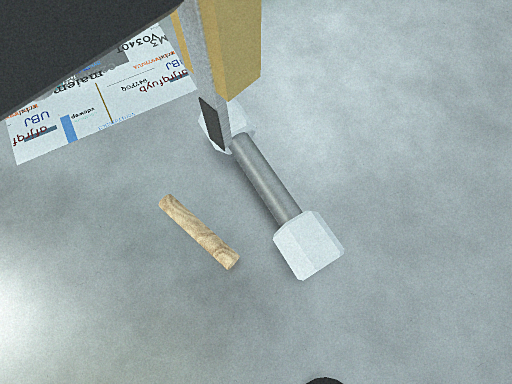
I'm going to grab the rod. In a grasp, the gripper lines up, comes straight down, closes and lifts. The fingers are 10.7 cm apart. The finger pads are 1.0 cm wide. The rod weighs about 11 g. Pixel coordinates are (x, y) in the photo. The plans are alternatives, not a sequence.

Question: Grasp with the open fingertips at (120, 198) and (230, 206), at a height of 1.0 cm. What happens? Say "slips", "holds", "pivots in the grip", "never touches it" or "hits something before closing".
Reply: slips

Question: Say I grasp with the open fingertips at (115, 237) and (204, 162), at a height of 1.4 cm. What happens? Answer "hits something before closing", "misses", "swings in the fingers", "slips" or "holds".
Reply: slips

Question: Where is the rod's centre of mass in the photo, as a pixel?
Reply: (198, 230)

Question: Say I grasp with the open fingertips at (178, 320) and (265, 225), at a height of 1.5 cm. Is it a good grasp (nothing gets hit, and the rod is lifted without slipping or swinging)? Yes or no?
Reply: No
